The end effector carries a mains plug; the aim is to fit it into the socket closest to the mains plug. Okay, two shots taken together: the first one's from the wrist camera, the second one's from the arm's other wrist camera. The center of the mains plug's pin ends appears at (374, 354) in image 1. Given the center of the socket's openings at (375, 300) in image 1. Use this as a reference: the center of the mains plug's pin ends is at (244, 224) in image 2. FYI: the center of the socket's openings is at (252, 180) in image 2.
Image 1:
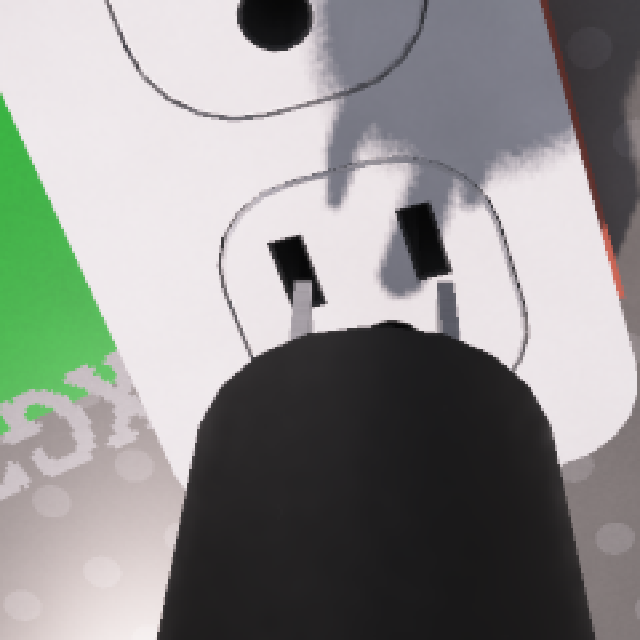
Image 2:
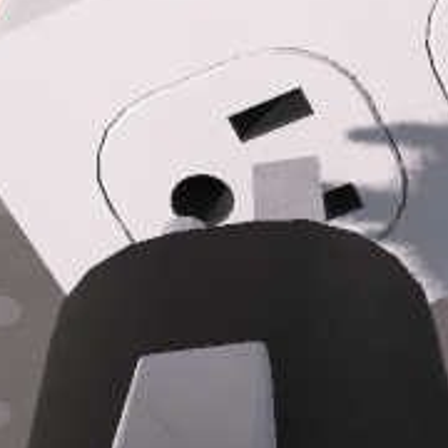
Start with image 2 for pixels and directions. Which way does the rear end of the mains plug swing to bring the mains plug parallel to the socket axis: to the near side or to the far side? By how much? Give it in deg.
0°

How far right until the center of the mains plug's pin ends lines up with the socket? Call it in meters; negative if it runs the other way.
+0.0008

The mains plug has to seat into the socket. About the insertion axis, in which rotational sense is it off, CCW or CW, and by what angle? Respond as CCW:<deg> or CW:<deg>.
CW:17

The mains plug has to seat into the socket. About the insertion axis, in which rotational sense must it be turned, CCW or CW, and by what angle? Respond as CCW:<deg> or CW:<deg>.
CCW:17
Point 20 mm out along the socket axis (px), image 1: (374, 447)
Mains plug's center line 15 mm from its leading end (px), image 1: (374, 473)
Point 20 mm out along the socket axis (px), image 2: (252, 317)
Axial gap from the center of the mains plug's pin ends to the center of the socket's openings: 0.0072 m
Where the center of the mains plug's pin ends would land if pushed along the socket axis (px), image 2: (244, 181)
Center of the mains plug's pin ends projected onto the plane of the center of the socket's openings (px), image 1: (374, 307)

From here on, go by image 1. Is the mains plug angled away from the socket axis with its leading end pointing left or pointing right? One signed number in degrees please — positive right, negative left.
0

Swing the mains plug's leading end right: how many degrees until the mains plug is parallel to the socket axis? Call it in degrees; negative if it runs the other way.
0
